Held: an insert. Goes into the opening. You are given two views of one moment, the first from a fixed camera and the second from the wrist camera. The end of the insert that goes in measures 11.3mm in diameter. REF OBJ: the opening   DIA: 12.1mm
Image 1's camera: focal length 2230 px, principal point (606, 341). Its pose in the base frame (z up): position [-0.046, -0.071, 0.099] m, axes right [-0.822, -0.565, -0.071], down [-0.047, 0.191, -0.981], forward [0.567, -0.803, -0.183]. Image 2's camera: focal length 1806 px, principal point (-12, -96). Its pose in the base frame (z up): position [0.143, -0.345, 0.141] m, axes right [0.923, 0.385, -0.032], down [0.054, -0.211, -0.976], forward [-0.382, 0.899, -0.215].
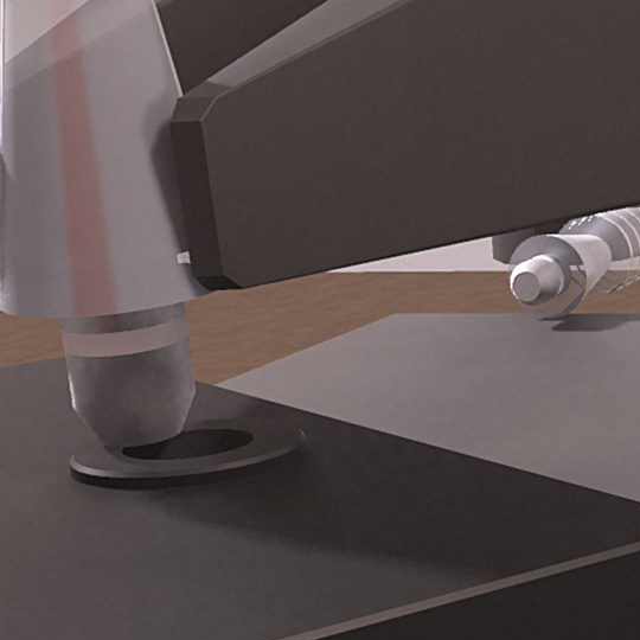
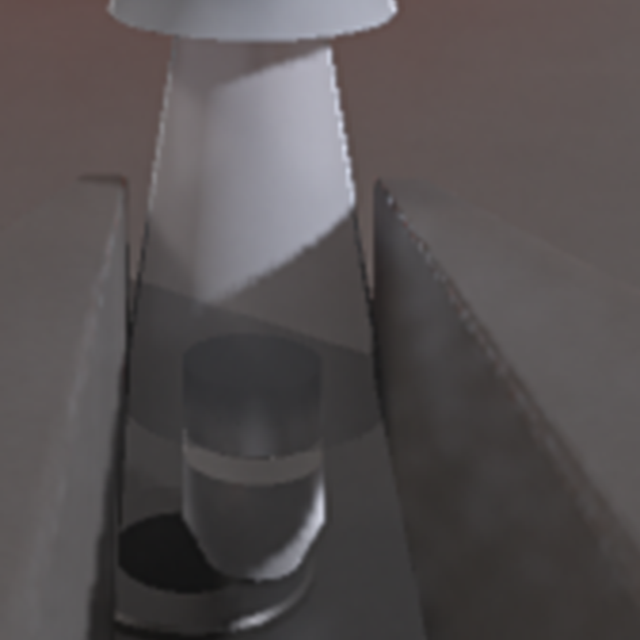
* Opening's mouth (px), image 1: (188, 444)
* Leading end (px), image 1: (140, 434)
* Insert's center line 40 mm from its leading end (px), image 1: (78, 7)
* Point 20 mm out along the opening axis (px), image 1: (165, 230)
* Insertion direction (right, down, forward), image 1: [0.07, 0.98, 0.18]
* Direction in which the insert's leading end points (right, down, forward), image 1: [0.09, 0.97, 0.24]
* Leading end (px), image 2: (252, 555)
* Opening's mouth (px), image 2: (184, 551)
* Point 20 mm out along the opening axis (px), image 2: (182, 331)
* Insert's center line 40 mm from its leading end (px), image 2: (250, 87)
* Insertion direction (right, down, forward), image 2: [0.03, 0.98, 0.22]
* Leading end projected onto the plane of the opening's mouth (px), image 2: (252, 561)
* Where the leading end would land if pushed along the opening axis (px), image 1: (140, 440)

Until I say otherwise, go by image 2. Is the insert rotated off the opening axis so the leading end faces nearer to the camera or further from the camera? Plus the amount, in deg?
Nearer, 3.5°

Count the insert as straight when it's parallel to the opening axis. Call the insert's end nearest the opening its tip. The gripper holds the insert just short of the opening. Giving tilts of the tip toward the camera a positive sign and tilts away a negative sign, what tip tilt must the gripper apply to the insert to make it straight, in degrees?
-3.5°

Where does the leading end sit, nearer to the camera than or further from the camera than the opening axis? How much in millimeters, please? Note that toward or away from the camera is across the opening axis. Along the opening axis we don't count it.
Nearer, 1.1 mm

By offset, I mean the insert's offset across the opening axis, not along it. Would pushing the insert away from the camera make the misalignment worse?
No

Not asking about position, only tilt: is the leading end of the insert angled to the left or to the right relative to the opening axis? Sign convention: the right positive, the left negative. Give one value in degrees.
0.1

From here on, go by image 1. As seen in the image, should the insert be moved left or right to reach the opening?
Right

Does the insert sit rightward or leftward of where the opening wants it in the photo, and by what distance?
Leftward, 4.3 mm
